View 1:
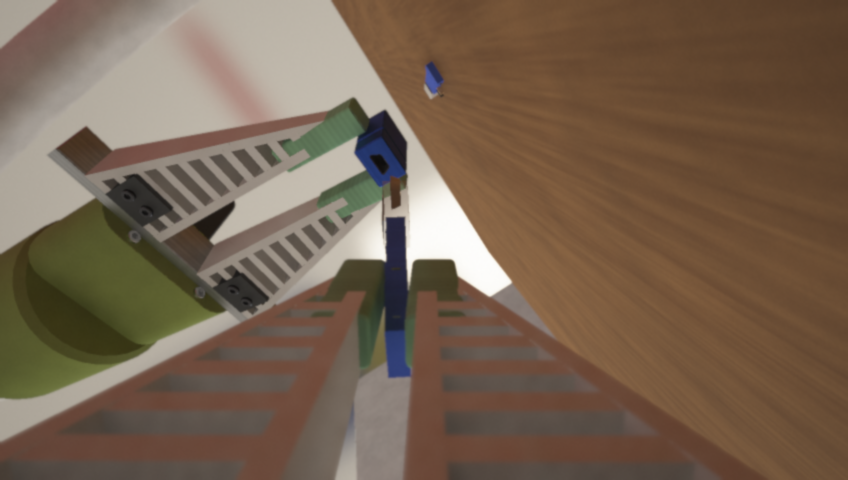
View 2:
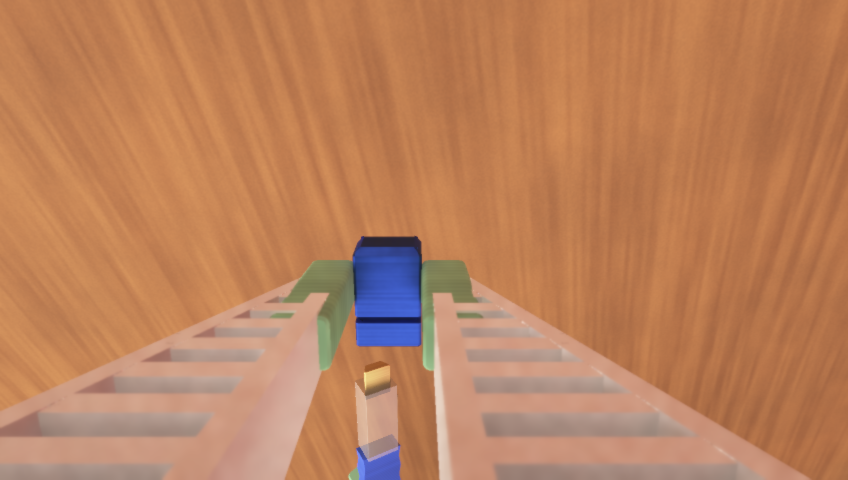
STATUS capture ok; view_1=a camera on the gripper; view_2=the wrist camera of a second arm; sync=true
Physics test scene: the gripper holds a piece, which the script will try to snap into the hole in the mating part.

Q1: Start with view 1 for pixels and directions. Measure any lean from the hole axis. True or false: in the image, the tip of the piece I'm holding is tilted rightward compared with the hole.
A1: False
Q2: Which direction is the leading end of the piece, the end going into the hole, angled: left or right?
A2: left
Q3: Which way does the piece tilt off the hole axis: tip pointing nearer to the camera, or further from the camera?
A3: Further
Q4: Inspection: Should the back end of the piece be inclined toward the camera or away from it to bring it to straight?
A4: The back end should be inclined 2° away from the camera.
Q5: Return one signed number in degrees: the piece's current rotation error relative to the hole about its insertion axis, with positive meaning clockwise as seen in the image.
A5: 29
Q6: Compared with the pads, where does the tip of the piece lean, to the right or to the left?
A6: Left
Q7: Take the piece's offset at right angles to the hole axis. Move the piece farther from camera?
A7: No
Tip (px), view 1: (395, 185)
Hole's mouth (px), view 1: (380, 163)
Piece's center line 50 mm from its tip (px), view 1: (397, 296)
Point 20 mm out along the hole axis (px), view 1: (376, 196)
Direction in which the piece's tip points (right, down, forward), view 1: [-0.05, -0.57, 0.82]
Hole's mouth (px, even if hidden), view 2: (390, 335)
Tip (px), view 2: (375, 366)
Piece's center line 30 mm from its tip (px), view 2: (378, 457)
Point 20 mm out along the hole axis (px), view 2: (391, 405)
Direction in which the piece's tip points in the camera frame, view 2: [0.00, -0.94, -0.35]
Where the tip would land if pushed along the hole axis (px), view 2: (373, 328)
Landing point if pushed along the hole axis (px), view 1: (396, 168)
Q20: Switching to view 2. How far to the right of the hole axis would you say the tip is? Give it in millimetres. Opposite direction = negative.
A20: -4
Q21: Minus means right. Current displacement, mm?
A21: 4 mm
